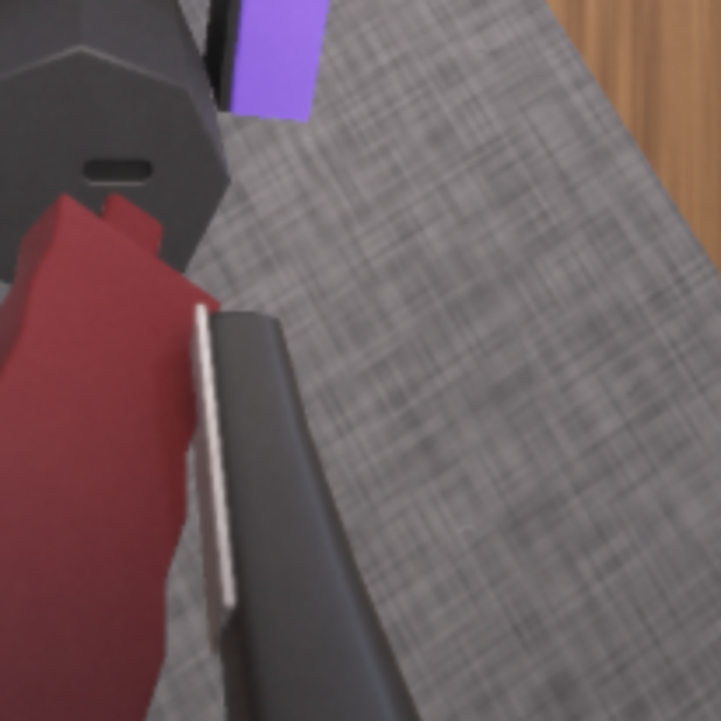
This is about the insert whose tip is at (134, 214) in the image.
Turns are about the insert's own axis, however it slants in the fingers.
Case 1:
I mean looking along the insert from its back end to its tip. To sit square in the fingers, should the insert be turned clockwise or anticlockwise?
anticlockwise
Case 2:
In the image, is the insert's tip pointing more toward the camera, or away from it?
away
